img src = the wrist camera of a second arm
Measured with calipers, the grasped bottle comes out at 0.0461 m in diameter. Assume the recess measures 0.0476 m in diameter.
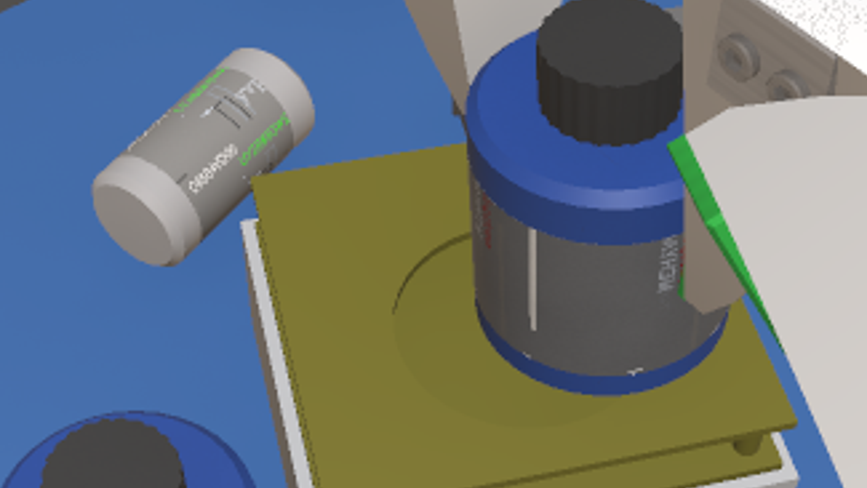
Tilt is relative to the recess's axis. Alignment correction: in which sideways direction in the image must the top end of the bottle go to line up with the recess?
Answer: Right

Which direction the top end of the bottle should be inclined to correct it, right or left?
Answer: It should be inclined to the right.

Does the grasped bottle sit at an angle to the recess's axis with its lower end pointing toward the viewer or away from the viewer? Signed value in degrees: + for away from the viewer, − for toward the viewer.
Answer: -1.1

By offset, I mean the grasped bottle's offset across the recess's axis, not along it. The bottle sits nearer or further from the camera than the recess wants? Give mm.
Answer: Further, 4.2 mm.

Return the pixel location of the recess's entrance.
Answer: [523, 321]

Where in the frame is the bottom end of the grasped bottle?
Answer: [602, 302]

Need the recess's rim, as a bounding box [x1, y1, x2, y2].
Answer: [393, 225, 653, 427]

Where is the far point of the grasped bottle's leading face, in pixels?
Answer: [610, 220]

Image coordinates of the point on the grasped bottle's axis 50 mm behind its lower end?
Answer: [609, 92]

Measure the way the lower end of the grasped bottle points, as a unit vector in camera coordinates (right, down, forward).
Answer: [0.10, 0.66, 0.74]

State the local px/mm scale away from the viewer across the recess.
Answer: 4.3

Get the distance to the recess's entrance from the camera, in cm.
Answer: 28.0 cm

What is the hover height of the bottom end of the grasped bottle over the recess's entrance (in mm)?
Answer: 3.1 mm

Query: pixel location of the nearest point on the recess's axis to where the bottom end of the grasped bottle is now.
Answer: [524, 310]

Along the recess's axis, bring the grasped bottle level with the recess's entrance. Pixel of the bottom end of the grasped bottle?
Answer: [600, 313]
